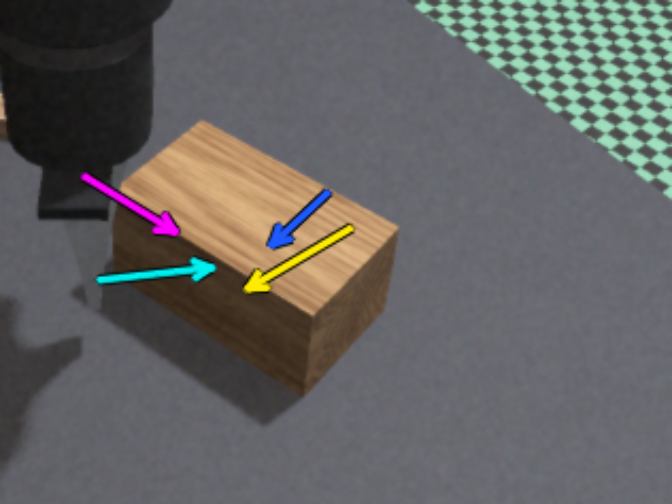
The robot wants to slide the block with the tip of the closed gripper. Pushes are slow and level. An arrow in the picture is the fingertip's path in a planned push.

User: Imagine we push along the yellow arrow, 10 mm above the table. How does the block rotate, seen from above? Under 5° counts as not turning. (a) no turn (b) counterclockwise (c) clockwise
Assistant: c
